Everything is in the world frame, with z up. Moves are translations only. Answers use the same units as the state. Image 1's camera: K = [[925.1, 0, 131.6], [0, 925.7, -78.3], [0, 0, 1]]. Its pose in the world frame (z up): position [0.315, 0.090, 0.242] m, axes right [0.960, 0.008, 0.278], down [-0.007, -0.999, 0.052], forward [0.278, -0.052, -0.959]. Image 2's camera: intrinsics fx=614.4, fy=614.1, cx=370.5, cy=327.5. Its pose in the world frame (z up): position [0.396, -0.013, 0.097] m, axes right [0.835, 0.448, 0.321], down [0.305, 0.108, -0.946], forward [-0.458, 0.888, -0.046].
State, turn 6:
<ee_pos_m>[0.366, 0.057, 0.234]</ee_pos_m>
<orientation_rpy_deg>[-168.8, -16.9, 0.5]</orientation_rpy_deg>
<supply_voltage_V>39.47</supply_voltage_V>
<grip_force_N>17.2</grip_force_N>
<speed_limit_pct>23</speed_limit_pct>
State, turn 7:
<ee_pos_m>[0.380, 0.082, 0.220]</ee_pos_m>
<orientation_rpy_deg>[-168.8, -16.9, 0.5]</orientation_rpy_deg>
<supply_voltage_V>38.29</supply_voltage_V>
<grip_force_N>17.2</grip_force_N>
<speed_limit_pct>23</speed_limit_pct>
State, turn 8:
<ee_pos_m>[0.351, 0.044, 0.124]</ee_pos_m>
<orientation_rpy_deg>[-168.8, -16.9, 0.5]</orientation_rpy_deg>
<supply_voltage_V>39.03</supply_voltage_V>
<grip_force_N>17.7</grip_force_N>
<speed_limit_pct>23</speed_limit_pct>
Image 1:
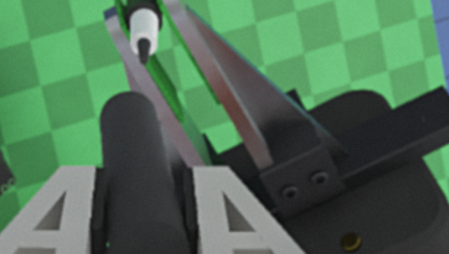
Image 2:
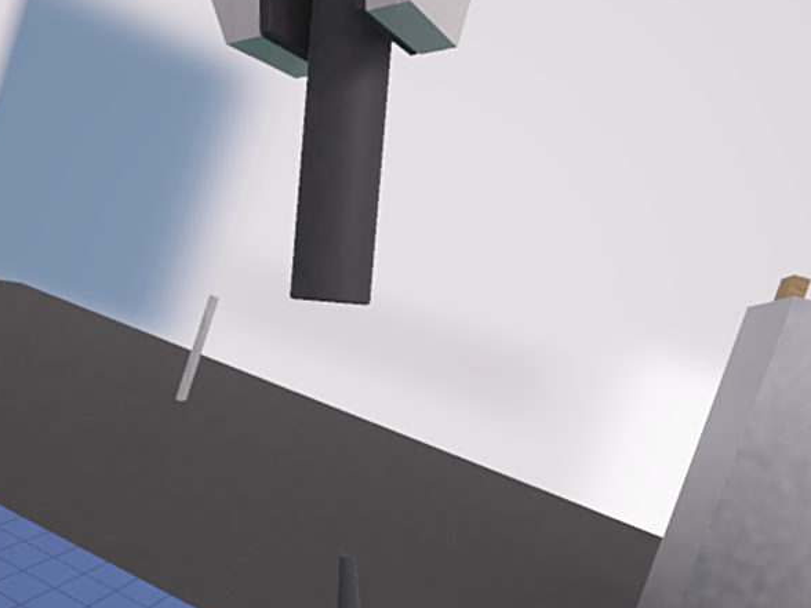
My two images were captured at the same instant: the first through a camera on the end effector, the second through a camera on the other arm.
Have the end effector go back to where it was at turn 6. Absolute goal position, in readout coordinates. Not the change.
[0.366, 0.057, 0.234]
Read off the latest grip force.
17.7 N
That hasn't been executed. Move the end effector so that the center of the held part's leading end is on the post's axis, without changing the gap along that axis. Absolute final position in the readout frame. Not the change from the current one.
[0.354, 0.042, 0.124]
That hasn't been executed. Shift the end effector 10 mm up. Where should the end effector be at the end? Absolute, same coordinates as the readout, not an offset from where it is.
[0.351, 0.044, 0.134]
